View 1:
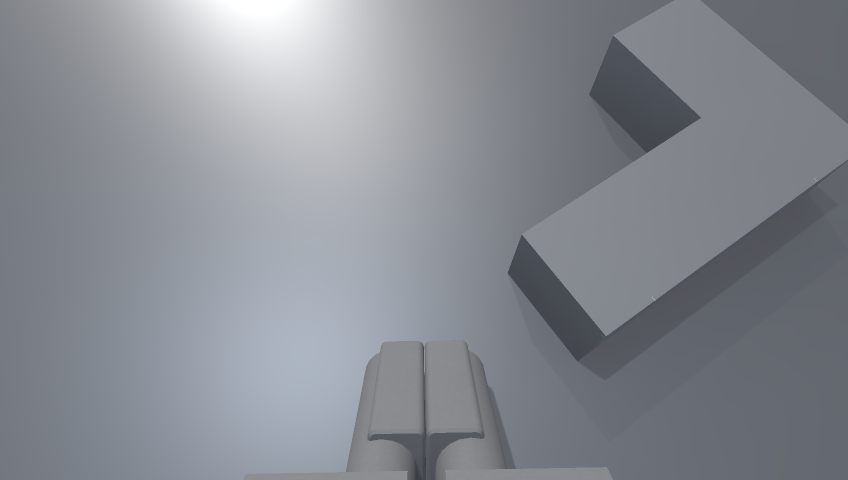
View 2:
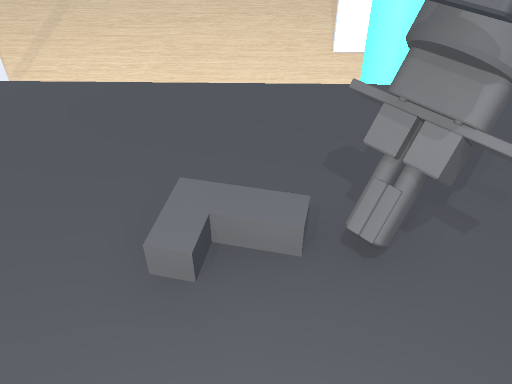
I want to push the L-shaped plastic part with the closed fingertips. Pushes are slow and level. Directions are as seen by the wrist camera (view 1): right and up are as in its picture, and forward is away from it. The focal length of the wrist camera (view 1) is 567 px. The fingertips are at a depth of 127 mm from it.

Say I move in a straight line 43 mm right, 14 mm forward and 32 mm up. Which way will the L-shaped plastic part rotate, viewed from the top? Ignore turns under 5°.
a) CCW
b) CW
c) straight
c

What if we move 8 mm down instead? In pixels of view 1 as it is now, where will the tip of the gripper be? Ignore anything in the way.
(425, 424)

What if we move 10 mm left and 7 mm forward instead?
(382, 381)

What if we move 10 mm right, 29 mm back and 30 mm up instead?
(483, 257)
